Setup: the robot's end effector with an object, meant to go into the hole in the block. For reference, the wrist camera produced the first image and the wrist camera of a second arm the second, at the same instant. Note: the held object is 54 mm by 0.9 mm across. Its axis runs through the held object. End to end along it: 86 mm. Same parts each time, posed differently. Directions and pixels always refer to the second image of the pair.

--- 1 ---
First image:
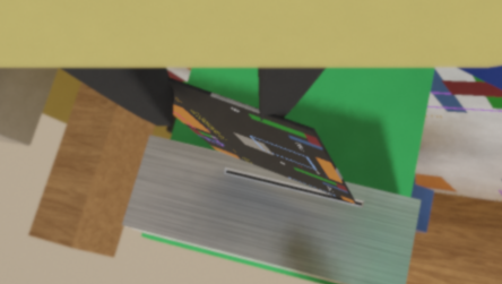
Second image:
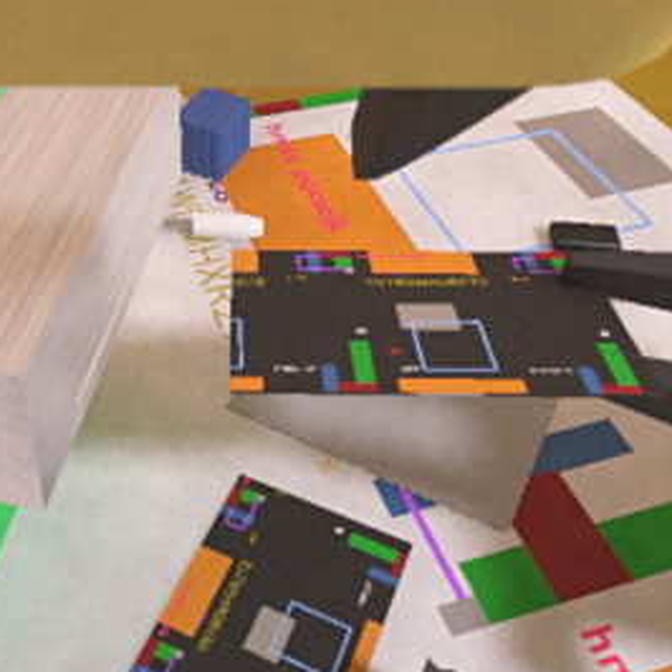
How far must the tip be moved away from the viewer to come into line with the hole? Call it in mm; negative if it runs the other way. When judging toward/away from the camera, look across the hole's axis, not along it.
-2.2
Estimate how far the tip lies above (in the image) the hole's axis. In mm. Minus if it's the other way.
2.6
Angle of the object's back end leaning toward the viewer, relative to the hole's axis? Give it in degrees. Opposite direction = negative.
-8

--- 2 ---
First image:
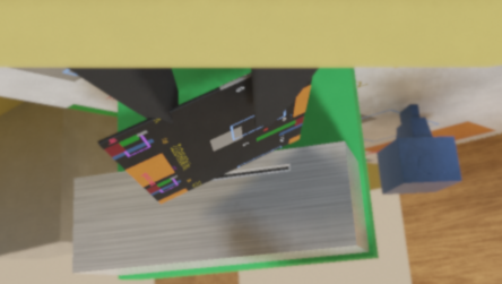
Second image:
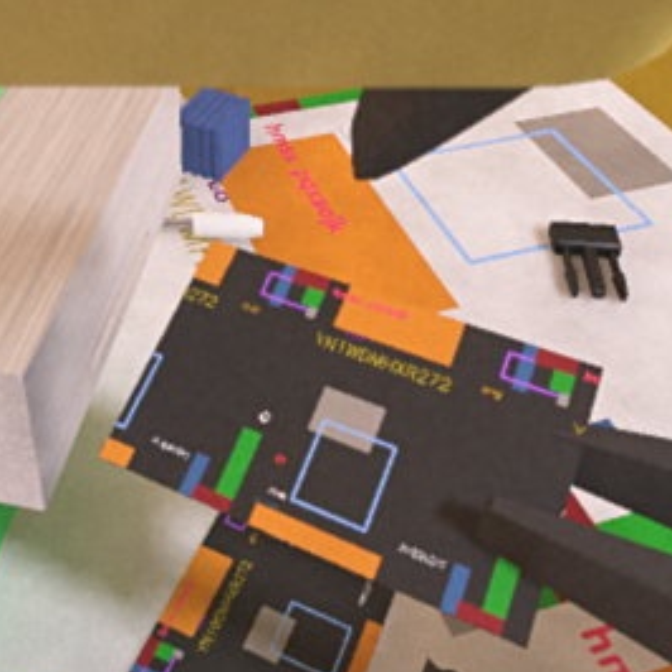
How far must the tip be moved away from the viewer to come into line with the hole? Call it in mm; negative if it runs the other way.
6.7
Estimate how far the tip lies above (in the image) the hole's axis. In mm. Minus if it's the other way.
-5.7
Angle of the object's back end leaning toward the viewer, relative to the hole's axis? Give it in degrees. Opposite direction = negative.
11

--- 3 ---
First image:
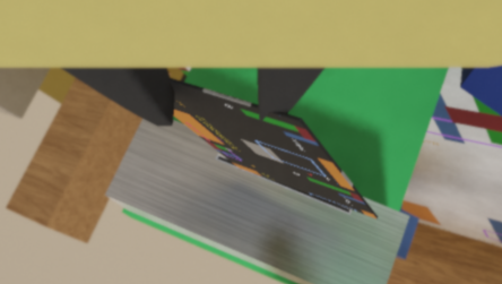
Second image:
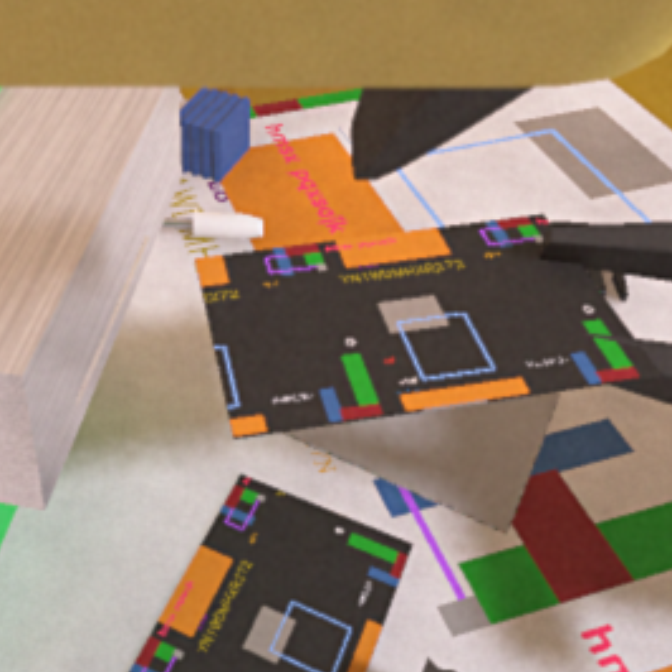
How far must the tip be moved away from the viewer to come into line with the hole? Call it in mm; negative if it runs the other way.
8.8
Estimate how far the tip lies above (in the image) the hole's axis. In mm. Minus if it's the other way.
-3.4
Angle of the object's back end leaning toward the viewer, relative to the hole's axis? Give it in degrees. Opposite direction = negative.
-14

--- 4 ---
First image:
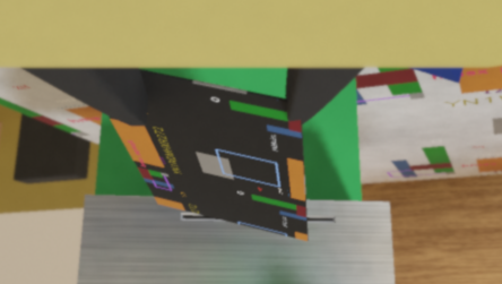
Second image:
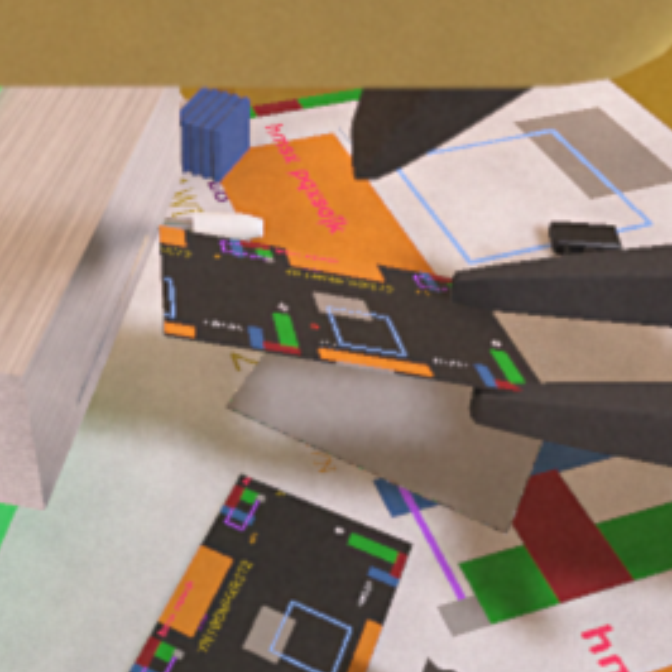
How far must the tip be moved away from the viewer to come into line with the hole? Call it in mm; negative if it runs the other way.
-6.1
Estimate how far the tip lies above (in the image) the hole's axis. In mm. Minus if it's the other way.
9.1
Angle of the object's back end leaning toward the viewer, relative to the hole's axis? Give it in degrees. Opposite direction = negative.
-19

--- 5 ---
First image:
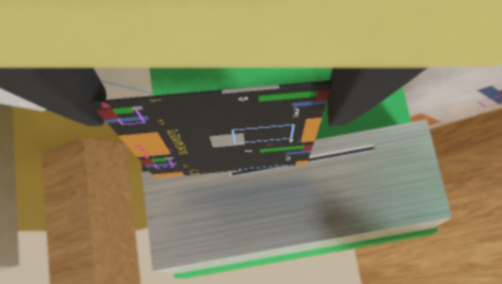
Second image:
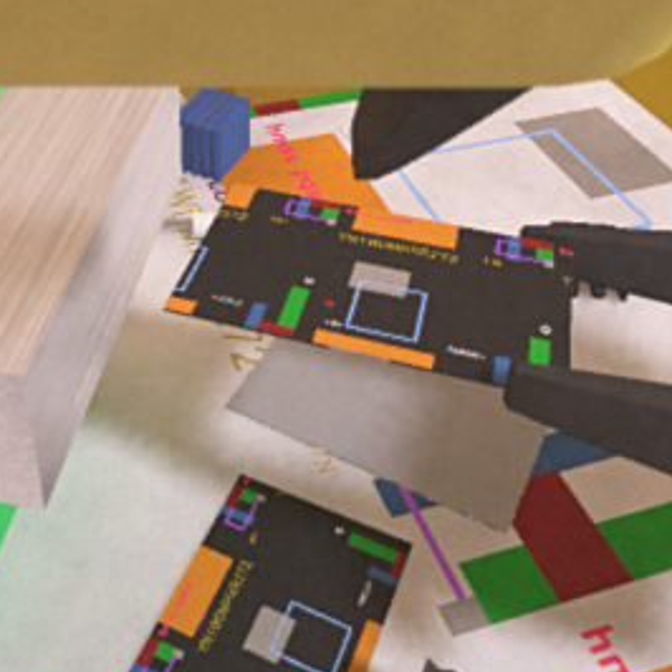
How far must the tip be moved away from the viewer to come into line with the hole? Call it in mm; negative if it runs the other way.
-17.5
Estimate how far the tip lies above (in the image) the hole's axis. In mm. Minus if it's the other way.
18.3
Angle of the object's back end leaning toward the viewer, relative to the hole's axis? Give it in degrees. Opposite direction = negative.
4
